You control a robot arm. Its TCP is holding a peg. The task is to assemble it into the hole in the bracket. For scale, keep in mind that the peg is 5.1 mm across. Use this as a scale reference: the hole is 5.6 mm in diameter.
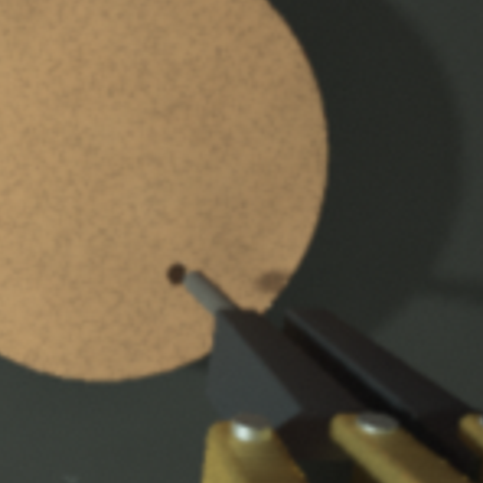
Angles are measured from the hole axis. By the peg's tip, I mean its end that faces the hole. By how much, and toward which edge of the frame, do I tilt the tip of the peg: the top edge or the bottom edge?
12° toward the bottom edge
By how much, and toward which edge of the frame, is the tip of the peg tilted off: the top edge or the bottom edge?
12° toward the top edge
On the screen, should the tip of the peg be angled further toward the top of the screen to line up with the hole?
No
